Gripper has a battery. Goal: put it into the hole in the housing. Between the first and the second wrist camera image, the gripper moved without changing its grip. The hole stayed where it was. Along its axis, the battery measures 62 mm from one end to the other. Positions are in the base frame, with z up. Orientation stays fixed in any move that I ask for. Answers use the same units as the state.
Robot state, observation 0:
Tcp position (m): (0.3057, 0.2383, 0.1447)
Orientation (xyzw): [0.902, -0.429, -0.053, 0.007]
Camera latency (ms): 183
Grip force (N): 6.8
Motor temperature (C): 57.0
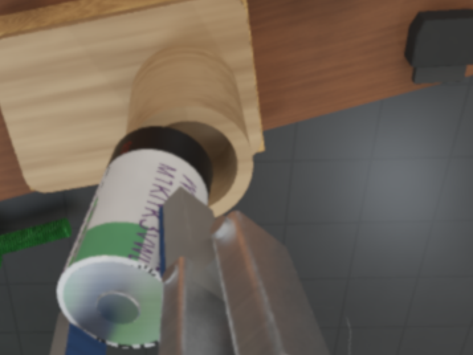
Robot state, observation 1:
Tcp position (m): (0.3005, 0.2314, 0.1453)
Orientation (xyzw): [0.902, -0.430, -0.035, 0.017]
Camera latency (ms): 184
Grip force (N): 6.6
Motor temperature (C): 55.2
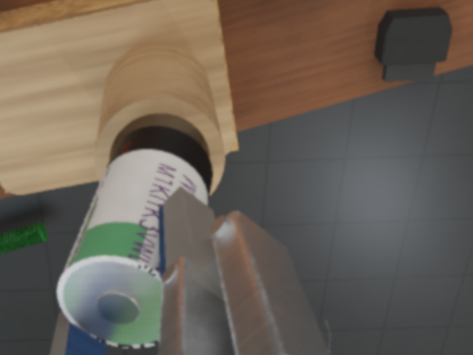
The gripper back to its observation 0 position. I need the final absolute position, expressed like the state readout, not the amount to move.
(0.3057, 0.2383, 0.1447)
